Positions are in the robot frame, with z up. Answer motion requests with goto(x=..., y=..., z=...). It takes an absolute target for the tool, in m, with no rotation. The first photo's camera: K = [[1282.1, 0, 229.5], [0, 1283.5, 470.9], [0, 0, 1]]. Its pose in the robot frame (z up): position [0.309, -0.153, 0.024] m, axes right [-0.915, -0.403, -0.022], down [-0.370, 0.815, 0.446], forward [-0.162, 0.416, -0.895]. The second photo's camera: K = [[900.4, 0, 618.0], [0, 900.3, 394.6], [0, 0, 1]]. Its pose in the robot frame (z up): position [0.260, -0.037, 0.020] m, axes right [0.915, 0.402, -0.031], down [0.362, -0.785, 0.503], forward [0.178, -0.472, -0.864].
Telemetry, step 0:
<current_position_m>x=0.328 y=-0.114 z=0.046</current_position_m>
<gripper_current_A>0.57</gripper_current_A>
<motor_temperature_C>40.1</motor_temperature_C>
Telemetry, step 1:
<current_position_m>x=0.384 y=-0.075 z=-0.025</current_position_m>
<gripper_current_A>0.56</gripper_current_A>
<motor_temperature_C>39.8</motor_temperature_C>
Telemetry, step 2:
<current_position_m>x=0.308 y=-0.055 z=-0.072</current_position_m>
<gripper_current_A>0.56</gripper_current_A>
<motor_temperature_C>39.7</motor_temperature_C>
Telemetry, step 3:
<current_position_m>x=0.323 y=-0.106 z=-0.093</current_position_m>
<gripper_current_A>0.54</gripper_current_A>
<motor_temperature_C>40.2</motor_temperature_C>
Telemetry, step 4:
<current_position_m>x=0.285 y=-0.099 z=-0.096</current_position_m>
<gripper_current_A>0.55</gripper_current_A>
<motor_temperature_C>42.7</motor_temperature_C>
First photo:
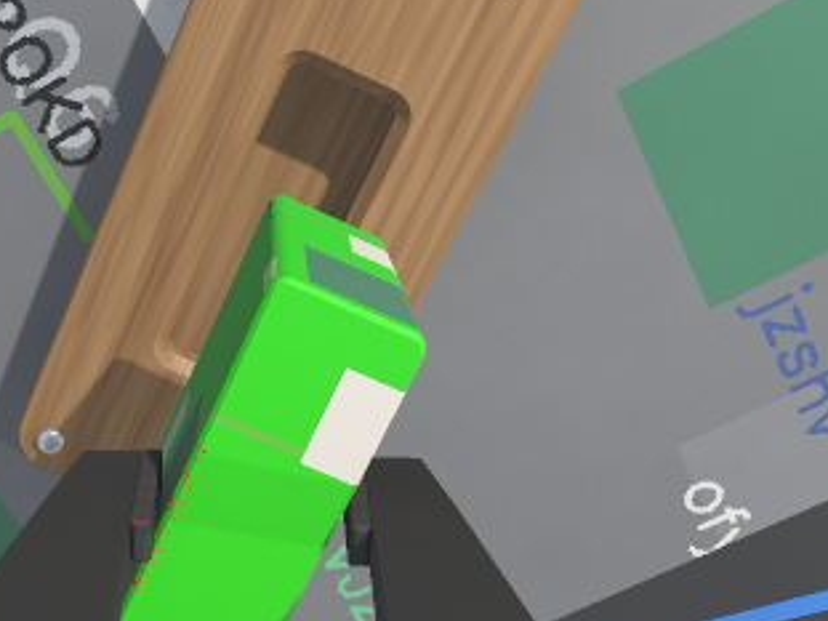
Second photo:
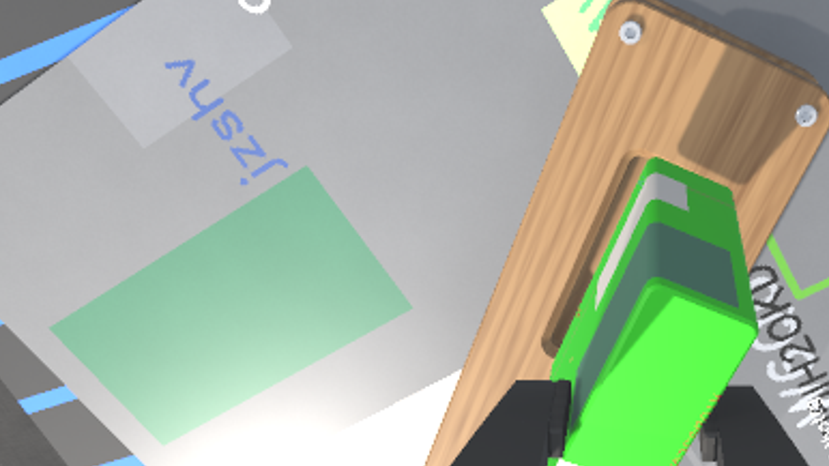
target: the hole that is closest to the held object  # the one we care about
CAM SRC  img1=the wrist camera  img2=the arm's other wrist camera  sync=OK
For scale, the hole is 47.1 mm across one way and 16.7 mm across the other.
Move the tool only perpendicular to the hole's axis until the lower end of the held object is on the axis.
goto(x=0.286, y=-0.109, z=-0.096)
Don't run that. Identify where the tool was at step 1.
x=0.384 y=-0.075 z=-0.025
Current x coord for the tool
0.285 m
